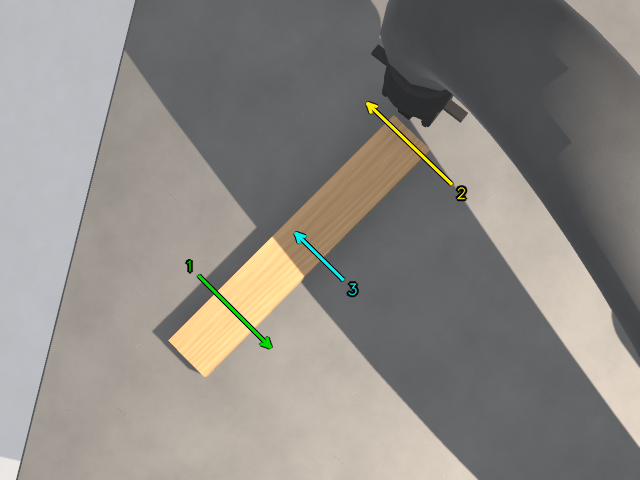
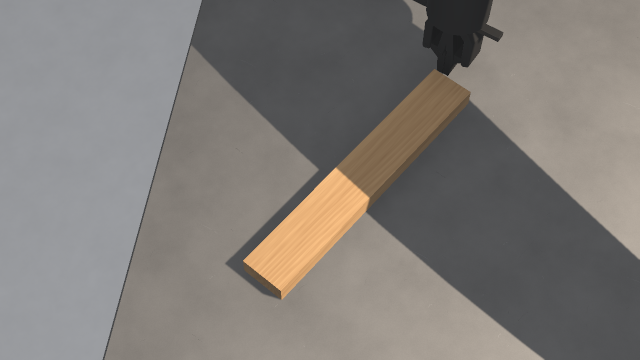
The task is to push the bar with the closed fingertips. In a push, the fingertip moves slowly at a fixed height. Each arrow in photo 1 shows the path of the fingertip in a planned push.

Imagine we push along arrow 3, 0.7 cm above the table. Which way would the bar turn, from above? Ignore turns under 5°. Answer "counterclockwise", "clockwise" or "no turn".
counterclockwise
